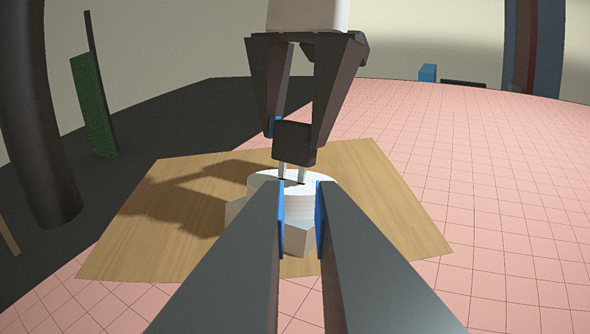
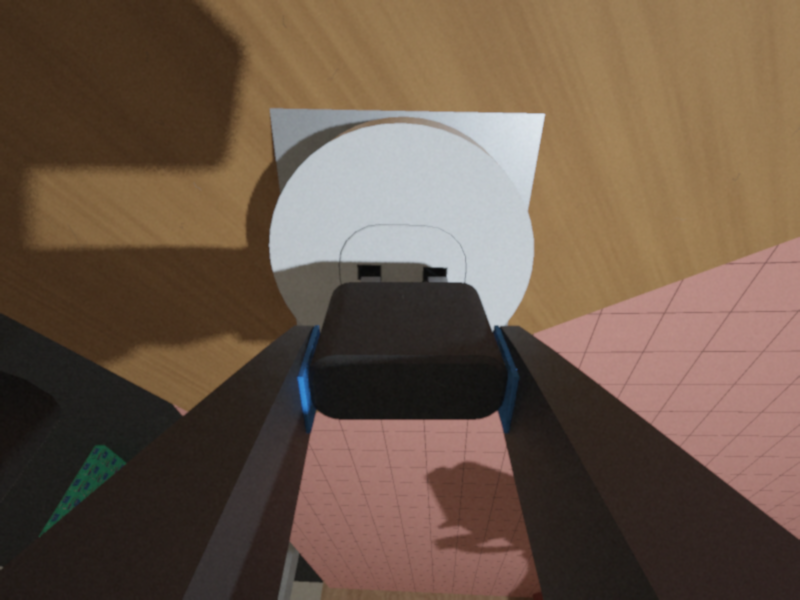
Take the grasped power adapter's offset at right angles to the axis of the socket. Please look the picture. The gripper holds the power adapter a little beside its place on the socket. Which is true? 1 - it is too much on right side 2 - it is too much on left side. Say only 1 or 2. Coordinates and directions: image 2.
1
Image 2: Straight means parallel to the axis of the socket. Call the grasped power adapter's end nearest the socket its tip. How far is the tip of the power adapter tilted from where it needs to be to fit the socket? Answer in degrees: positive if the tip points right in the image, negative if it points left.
-3°
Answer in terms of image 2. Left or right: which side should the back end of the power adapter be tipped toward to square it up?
Left
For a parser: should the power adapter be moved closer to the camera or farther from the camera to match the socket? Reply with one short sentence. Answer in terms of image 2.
It should be moved closer to the camera.
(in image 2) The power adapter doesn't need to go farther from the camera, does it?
No, it doesn't.
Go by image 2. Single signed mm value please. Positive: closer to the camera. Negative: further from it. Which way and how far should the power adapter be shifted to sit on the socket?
1.8
